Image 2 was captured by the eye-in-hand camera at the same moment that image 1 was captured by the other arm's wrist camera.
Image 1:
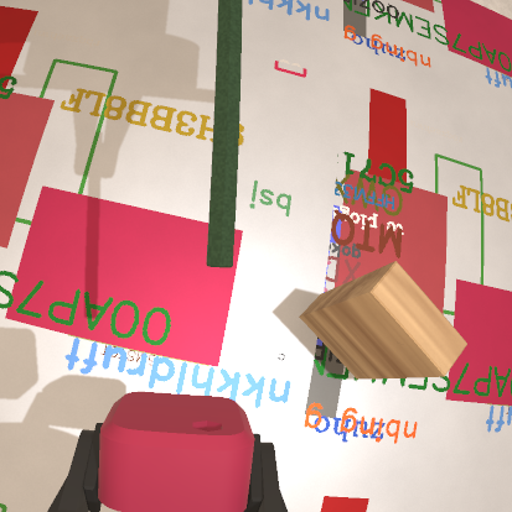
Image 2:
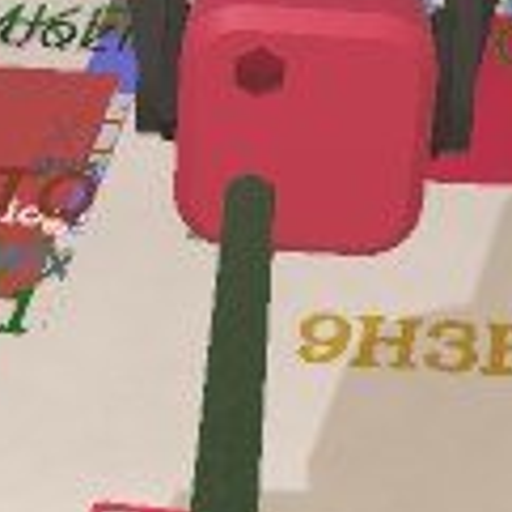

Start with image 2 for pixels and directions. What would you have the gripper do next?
It's lined up and straight, so guide it straight in.

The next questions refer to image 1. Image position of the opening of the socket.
(207, 425)

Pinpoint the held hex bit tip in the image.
(219, 267)

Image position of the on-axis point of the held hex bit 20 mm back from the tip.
(225, 156)

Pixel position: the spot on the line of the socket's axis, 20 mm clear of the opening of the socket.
(215, 319)

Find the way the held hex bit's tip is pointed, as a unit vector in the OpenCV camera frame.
[-0.06, 1.00, -0.08]

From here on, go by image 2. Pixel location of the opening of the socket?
(259, 73)

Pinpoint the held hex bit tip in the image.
(250, 195)

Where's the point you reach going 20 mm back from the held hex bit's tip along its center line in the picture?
(241, 304)

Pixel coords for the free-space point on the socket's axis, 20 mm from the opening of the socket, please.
(253, 152)

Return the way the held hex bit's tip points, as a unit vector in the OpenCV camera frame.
[0.07, -0.27, 0.96]

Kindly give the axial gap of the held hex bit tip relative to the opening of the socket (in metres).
0.0294

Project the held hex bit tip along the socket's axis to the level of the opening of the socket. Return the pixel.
(259, 73)

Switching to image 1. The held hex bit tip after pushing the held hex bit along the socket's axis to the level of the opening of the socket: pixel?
(207, 425)

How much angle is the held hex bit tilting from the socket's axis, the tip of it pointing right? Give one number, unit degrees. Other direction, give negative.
0.0
